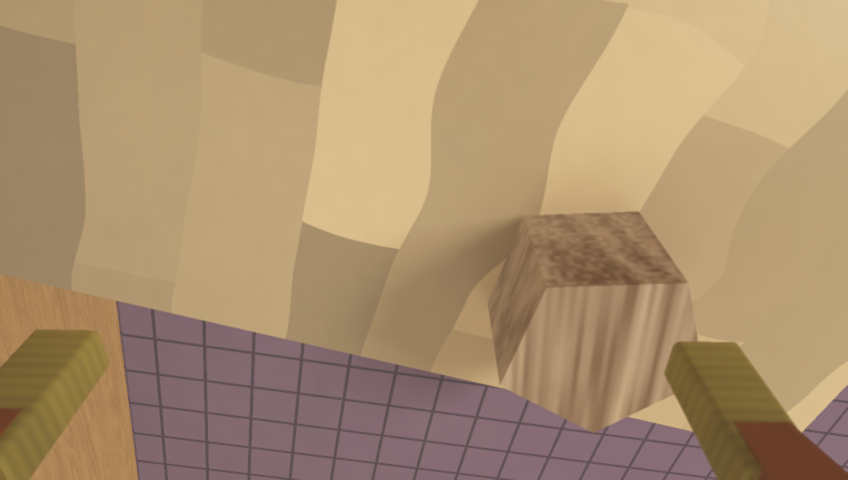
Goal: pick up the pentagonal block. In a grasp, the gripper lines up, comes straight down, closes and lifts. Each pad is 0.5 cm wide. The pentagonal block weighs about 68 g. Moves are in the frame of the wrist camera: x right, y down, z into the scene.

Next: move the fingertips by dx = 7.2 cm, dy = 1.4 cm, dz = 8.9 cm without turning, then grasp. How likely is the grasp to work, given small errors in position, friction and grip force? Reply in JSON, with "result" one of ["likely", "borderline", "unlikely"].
{"result": "likely"}

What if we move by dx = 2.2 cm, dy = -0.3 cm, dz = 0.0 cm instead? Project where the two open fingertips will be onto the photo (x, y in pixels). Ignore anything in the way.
[237, 332] and [798, 342]

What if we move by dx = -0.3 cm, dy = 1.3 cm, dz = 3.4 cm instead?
[176, 376] and [587, 383]

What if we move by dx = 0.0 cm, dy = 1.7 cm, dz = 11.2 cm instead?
[280, 335] and [534, 340]

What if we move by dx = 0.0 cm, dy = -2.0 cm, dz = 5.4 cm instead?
[224, 230] and [577, 237]

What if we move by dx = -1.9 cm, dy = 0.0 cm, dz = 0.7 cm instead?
[22, 340] and [545, 349]

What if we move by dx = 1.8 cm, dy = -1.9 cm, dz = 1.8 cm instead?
[248, 232] and [718, 241]
